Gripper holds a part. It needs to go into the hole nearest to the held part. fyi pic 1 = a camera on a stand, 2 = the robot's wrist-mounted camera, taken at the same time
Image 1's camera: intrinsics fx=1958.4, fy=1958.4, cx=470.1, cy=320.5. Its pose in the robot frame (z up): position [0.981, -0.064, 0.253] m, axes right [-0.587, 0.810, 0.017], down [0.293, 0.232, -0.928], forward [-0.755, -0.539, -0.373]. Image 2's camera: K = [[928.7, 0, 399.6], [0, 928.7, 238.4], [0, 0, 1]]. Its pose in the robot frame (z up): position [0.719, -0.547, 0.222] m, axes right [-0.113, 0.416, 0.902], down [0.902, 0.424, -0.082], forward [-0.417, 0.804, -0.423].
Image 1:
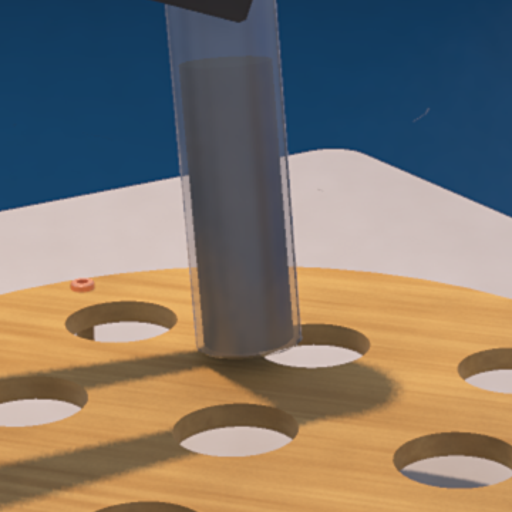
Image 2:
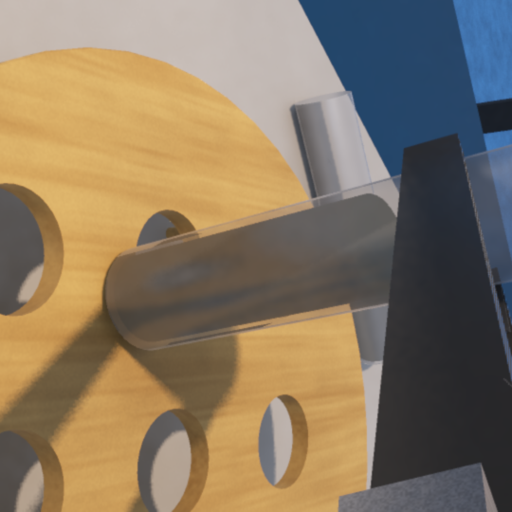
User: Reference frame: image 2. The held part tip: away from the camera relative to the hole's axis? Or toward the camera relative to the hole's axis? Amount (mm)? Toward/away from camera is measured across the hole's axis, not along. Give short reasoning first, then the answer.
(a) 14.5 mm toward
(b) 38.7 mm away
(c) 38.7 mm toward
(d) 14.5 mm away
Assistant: Image 2: leading end at (144, 298), hole at (172, 263)
Image 1: leading end at (249, 346), hole at (313, 344)
Let g be the gap along the axis, d the offset away from image 2's camera, and s the offset downward in image 2
s ≈ 8.7 mm
In image 2 it looks -7.7 mm out along the axis: 0.78 g + 0.63 d - 0.01 s = -7.7
In image 1 it looks -16.2 mm across the axis (right is positive): 0.97 d - 0.25 s = -16.2
Solving: g = 1.9 mm, d = -14.5 mm
=> a
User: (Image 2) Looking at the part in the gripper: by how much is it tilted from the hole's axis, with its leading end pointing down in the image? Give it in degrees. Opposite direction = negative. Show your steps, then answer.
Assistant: Leading end at (144, 298)
50 mm back along its center line: (298, 263)
If it were straight, that would be at (312, 286)
The difference has a component of 25.0 px up in the image
At about 4.32 px/mm, that's 25.0 / 4.32 = 5.8 mm
Its back end leans asin(5.8 / 50) = 7° that way, so its leading end points down in the image
=> 7
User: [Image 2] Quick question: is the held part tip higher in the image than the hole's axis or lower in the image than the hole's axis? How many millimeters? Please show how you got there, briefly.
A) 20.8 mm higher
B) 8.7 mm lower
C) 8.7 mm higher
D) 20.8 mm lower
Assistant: Leading end at (144, 298), hole at (172, 263)
Gap along the axis ≈ 1.9 mm
Pushed straight in, it lands at (138, 299)
Its miss has a component of 32.9 px down in the image
Scale that way ≈ 3.78 px/mm
Offset = 32.9 / 3.78 = 8.7 mm
=> B
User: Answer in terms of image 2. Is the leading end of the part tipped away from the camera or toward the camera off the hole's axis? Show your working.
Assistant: If it were straight, the part would be seen about 49° from end-on
It's seen about 44° from end-on
Its back end leans 49 - 44 = 5° toward the camera, so its leading end points away from the camera
=> Away
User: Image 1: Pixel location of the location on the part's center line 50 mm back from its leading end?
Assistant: (233, 151)
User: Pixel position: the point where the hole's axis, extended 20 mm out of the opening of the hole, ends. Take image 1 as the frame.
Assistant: (312, 272)
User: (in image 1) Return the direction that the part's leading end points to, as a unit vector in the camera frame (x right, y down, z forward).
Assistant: [0.05, 0.97, 0.25]
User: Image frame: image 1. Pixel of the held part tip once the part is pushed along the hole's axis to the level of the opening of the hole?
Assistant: (249, 353)
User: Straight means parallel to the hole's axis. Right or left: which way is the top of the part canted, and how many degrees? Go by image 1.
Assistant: Left, 3 degrees
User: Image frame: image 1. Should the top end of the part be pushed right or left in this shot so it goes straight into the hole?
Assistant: Right.
